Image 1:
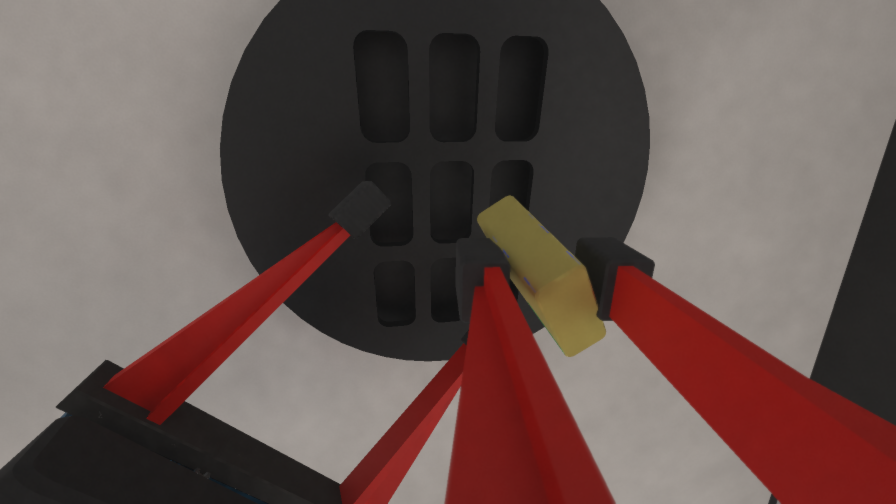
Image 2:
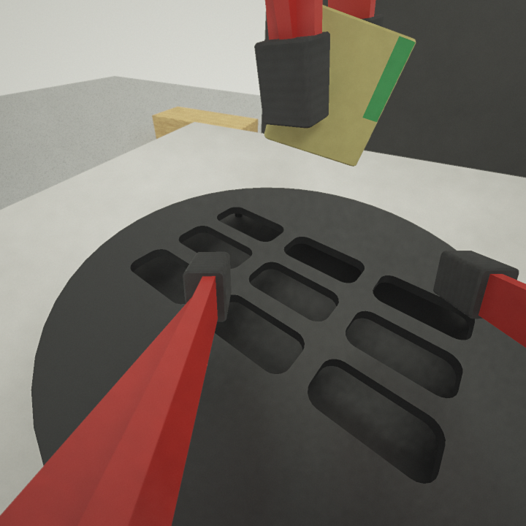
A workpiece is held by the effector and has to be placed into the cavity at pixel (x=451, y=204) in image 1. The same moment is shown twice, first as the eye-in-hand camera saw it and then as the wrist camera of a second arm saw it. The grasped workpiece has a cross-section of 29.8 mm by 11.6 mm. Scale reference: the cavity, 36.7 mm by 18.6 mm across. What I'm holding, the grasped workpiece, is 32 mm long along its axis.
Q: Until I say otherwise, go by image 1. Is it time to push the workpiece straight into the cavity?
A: Not yet. Tilt the workpiece's tail end 8.9° left and 9.3° up in the image, pivoting on its leading end. Turn it 31.3° clockwise, as seen from its tail end. Shift the workpiece 9 mm left and 6 mm down in the image. Then guide it straight in.
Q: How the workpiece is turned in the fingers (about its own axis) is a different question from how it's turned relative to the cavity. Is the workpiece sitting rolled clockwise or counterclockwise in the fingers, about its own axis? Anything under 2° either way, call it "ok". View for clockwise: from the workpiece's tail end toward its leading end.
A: Counterclockwise
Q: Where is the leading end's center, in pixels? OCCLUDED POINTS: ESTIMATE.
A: [511, 240]
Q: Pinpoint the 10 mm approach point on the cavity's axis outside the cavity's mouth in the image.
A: [455, 212]
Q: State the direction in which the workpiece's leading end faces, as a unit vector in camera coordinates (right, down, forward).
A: [-0.30, -0.56, 0.77]
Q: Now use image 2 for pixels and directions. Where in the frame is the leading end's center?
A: [309, 147]
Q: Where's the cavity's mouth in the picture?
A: [292, 288]
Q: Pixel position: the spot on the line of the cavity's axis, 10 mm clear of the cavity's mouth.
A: [295, 270]
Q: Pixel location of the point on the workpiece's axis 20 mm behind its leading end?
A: [336, 75]
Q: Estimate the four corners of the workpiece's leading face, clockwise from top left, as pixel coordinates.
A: [267, 129], [350, 156], [355, 167], [264, 138]
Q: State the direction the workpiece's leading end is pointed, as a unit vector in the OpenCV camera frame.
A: [-0.27, 0.75, 0.61]
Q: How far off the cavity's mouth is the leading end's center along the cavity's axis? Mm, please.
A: 53 mm
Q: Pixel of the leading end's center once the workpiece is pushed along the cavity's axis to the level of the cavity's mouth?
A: [291, 271]
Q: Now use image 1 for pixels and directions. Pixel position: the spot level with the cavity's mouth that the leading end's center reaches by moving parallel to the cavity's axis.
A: [471, 189]
